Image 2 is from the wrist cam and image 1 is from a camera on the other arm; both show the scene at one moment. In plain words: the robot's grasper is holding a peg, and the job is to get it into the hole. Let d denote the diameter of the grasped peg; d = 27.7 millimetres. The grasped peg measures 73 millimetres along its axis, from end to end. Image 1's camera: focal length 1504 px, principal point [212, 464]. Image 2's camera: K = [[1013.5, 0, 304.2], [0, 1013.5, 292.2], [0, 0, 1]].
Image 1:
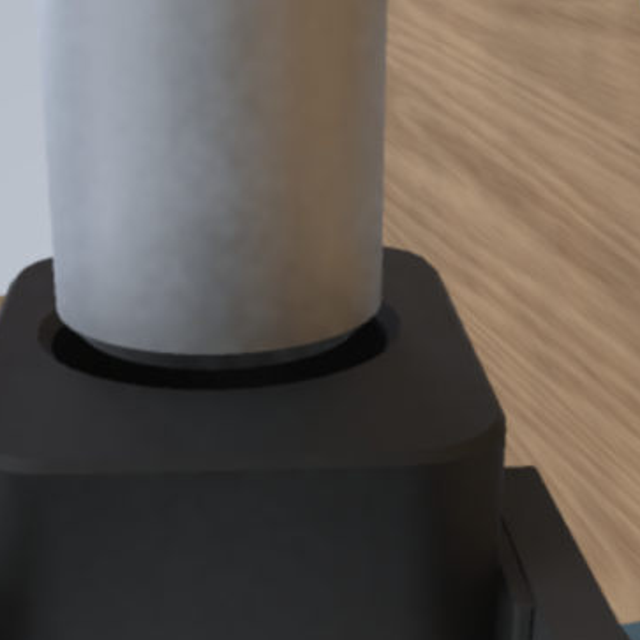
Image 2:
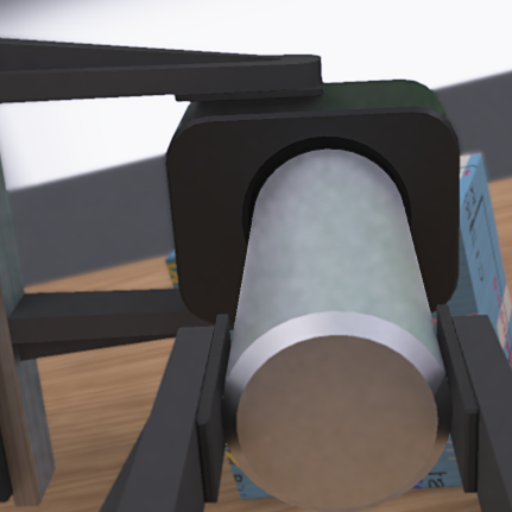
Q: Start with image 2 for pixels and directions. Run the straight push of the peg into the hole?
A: Yes. It's lined up and straight, so push it straight in.
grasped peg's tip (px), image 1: [219, 320]
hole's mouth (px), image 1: [219, 324]
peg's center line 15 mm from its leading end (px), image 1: [214, 146]
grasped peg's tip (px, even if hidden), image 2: [328, 219]
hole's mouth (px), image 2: [326, 219]
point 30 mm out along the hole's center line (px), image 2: [328, 283]
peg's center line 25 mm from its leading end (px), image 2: [331, 271]
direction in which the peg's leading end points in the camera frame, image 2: [0.01, -0.40, 0.92]
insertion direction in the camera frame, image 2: [0.01, -0.40, 0.92]
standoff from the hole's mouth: 0.2 mm
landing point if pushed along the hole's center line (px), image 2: [328, 219]
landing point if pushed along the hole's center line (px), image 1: [219, 322]
